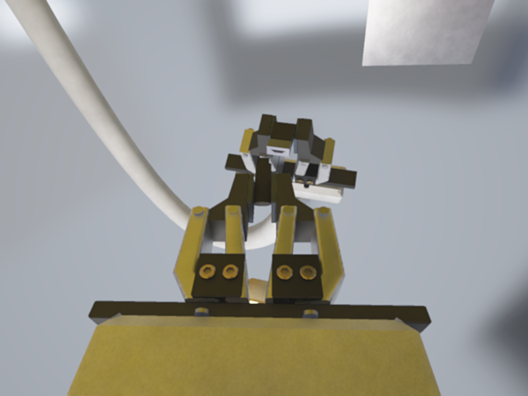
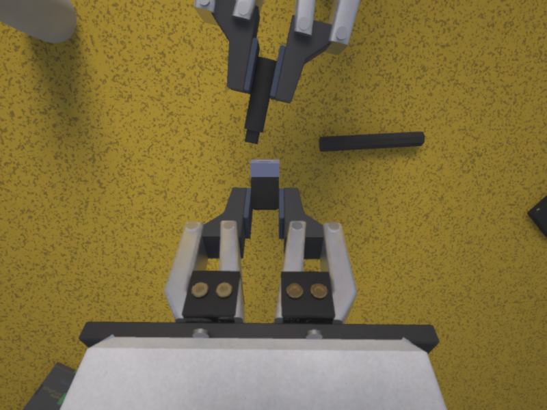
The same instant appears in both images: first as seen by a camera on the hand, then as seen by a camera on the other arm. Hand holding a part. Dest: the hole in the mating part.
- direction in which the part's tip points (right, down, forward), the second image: [-0.21, 0.94, 0.27]

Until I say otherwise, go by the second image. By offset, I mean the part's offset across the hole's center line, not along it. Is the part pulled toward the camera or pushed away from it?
pushed

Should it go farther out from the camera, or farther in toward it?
Farther in toward the camera, 1.9 mm.
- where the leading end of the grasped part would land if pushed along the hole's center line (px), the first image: [267, 148]

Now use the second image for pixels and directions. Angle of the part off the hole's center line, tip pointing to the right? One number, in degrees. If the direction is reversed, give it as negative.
-13
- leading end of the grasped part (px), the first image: [264, 158]
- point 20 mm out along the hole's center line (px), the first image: [270, 176]
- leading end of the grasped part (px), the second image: [251, 143]
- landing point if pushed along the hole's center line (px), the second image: [251, 160]
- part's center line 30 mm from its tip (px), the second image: [264, 74]

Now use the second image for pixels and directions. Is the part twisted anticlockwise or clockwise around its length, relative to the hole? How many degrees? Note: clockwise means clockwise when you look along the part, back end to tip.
Can't tell exactly from this view: somewhere between 19° clockwise and 11° anticlockwise. A closer look or another angle would help.
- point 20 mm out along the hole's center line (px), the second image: [264, 117]
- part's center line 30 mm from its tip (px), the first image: [262, 195]
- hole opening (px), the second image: [264, 161]
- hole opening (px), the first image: [278, 151]

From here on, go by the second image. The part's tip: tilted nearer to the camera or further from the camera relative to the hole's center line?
nearer

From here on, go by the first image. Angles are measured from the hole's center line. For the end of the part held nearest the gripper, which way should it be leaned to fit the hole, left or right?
left
